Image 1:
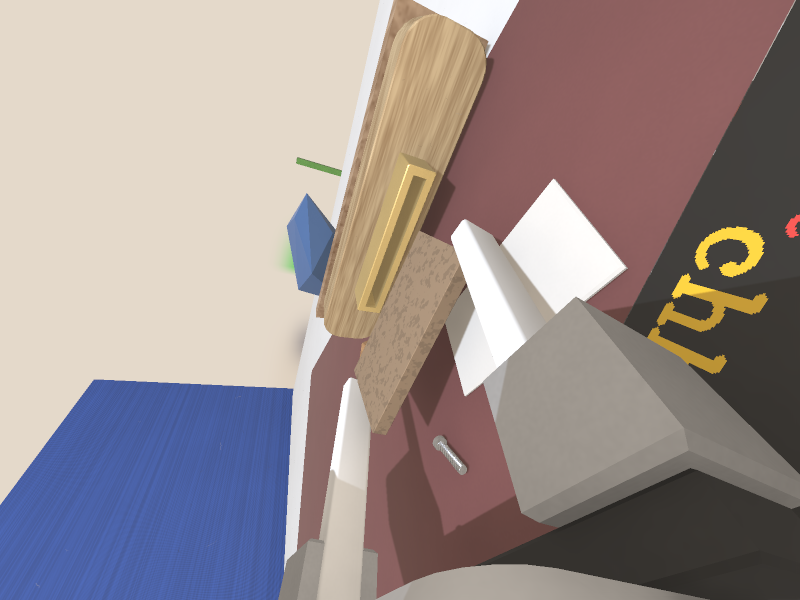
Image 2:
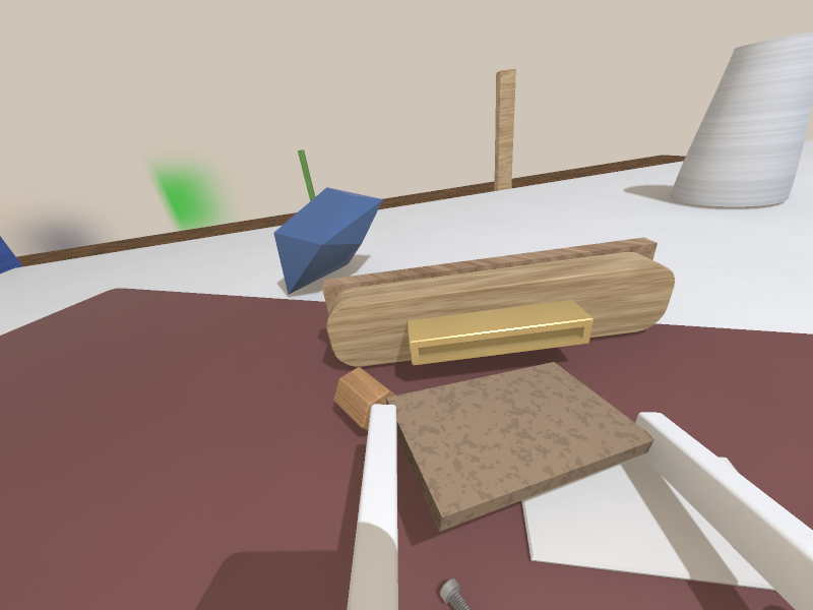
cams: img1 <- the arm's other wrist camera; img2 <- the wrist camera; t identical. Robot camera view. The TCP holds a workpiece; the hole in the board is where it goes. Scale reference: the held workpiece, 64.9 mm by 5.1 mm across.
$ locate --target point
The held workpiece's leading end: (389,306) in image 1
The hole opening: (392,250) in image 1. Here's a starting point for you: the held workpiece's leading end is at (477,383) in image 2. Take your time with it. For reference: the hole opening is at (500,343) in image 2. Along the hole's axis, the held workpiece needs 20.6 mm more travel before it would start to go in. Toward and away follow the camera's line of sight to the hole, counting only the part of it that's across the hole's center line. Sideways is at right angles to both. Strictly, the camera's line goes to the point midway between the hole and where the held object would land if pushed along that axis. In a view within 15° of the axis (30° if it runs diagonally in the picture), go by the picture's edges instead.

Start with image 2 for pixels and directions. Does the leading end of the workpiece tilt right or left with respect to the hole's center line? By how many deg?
16.9° left
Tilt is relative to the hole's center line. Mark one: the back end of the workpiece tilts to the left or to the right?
right
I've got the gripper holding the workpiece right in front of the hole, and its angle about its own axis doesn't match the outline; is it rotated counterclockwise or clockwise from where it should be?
It's rotated 10.2° clockwise from where it should be.
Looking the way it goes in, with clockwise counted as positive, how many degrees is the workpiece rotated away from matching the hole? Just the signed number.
+10.2
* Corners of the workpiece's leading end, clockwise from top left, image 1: (418,230), (429,235), (364,372), (353,369)
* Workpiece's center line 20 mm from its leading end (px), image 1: (404,327)
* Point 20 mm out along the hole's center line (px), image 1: (401,276)
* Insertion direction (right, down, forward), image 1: [-0.19, -0.63, 0.75]
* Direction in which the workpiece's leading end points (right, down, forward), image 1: [-0.28, -0.37, 0.88]
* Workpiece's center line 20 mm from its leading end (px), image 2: (514,426)
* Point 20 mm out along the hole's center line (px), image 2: (519,376)
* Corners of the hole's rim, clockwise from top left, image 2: (418,347), (584,326), (582,338), (419,358)
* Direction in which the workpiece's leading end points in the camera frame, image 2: [-0.35, -0.42, 0.84]
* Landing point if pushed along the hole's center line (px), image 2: (464,347)
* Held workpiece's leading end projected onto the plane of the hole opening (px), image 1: (382,277)
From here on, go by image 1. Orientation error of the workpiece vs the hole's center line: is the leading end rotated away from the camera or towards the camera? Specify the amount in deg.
15.2° away
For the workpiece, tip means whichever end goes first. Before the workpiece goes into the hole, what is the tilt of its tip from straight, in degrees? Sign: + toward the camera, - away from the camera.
-15.2°
